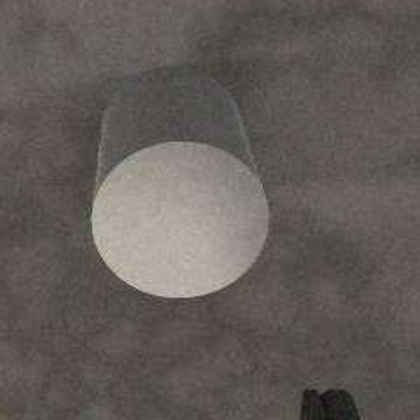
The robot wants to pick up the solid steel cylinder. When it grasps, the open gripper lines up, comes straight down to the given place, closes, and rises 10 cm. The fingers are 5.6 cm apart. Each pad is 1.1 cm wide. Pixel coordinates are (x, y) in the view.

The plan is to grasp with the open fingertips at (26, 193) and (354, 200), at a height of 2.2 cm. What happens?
It's held firmly, and lifts cleanly.
